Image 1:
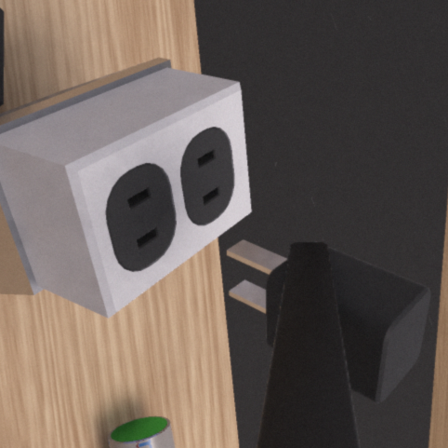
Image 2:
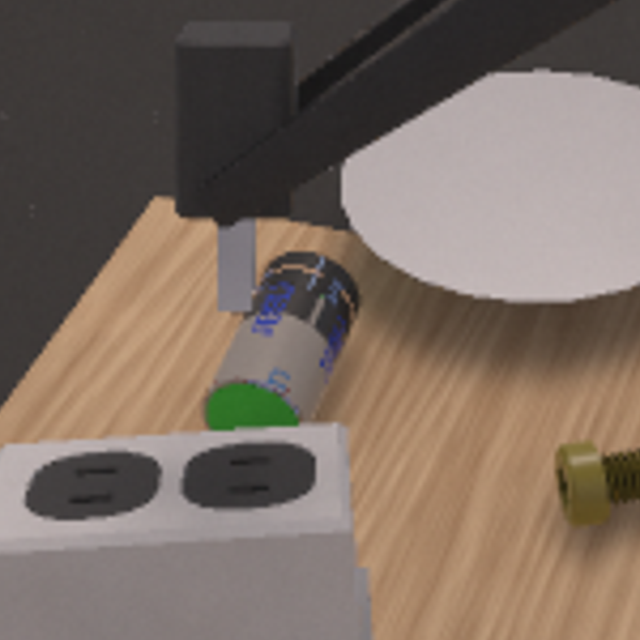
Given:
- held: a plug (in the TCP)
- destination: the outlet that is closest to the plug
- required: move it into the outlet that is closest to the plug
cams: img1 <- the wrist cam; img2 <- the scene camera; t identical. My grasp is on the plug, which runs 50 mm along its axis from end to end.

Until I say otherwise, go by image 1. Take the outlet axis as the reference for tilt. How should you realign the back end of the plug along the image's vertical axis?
Tilt it up
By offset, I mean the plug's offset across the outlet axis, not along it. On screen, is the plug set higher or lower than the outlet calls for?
lower
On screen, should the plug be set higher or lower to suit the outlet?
higher
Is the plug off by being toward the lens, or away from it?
Away from the lens, 4 mm.
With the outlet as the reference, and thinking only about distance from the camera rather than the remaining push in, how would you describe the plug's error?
Further from the camera than the target
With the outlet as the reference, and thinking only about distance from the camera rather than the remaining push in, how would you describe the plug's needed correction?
Closer to the camera
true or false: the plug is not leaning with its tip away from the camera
false
